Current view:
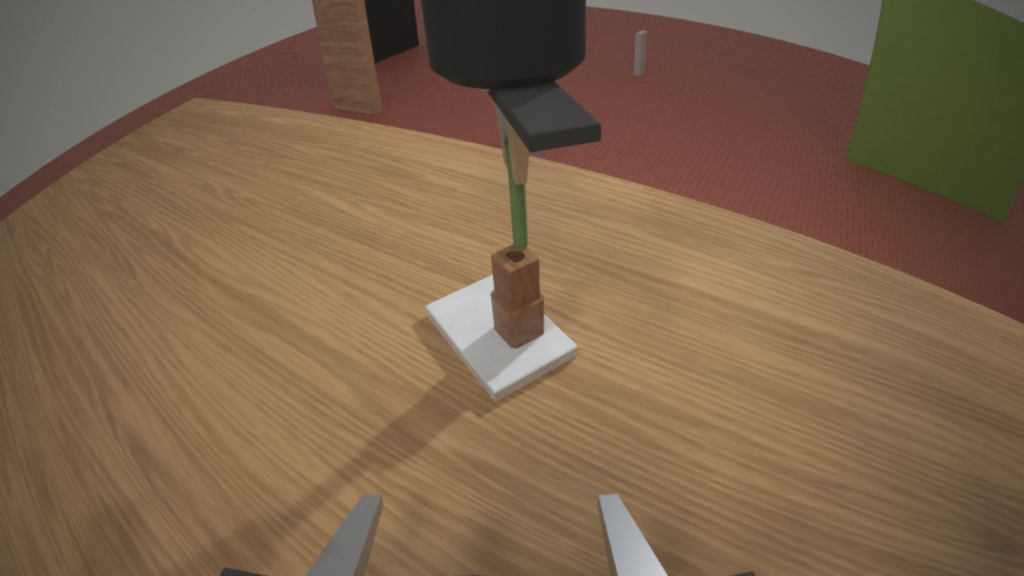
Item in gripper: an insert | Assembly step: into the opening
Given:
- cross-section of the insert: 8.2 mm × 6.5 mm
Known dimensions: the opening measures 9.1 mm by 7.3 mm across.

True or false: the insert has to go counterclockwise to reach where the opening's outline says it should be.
True.
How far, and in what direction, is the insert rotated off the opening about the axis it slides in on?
18 degrees clockwise
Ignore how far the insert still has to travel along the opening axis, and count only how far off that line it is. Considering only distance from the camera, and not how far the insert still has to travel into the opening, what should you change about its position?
Move it closer to the camera
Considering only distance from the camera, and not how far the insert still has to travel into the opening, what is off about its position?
It is too far from the camera
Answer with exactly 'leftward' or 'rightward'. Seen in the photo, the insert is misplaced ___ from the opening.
rightward
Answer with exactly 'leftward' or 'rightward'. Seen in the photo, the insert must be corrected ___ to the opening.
leftward
